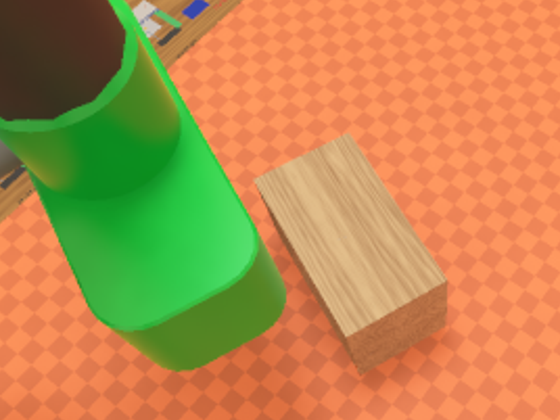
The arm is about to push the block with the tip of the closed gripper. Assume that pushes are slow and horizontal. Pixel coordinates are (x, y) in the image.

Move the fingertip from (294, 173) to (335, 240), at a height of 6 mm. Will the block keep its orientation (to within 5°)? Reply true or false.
true
